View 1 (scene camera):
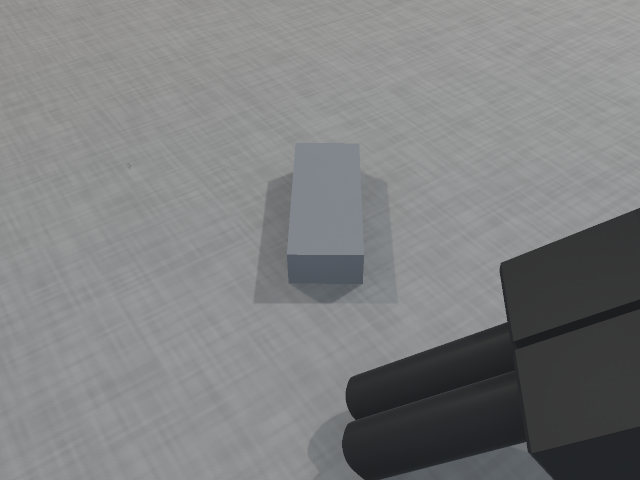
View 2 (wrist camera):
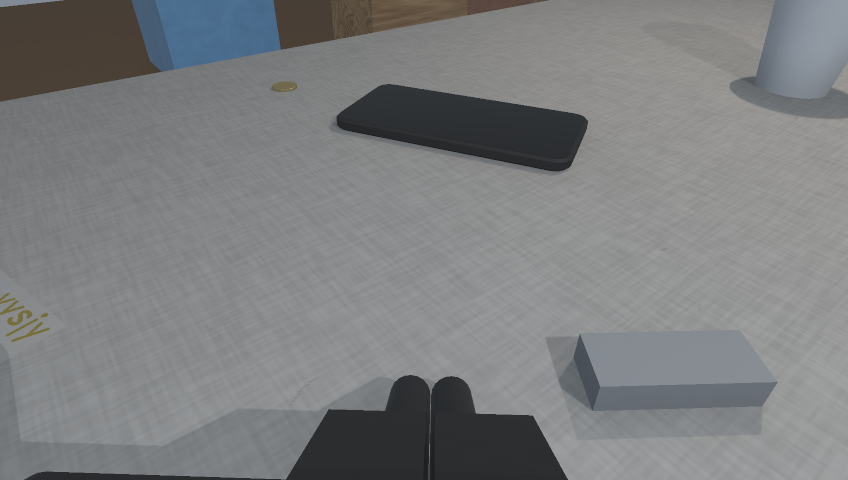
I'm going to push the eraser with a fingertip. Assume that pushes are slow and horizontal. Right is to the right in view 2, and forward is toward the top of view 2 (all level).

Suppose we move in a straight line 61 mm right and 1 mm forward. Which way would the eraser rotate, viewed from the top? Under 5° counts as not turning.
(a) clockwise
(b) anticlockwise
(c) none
b

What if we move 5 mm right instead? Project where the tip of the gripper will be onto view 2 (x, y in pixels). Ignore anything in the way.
[444, 397]

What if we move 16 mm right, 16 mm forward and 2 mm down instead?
[476, 364]
